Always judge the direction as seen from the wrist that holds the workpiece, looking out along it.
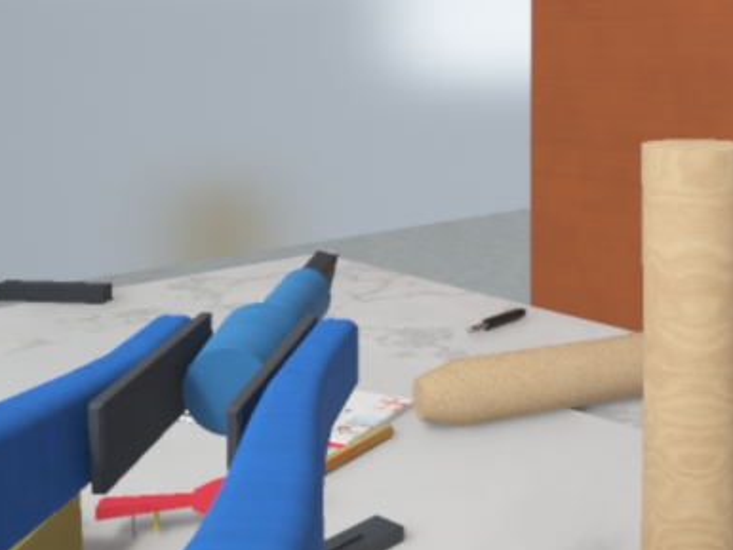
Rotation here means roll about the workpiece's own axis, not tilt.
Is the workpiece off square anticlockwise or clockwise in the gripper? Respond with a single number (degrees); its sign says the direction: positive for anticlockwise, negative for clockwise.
-13
